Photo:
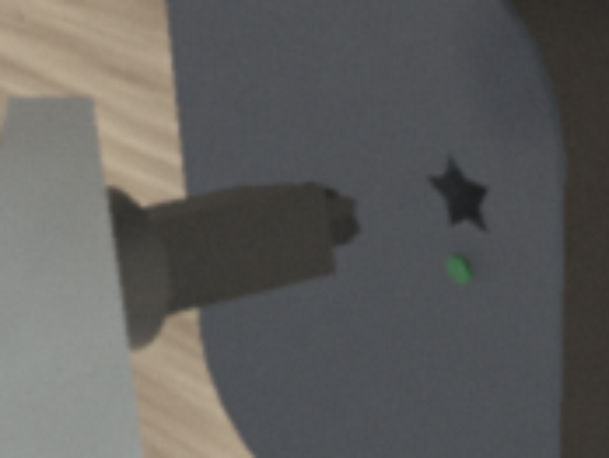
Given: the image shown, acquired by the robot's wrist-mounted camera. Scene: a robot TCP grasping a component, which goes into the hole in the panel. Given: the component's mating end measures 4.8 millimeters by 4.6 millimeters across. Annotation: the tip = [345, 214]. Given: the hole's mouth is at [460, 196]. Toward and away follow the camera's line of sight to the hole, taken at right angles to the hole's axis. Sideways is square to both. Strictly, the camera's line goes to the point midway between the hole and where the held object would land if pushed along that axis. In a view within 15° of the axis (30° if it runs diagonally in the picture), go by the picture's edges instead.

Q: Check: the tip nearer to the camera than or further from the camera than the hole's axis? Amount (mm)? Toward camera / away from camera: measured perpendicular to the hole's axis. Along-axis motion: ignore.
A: Nearer, 3 mm
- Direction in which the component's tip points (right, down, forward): [0.82, -0.14, 0.55]
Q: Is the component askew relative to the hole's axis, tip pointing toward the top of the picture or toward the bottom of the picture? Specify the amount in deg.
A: Down, 12 degrees
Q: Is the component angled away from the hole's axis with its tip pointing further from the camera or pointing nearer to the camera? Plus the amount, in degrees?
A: Further, 9 degrees
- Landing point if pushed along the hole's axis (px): [460, 150]
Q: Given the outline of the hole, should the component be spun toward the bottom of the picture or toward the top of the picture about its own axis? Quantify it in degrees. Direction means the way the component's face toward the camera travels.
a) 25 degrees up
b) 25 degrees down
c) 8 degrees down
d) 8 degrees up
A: b
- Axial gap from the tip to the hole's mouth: 10 mm
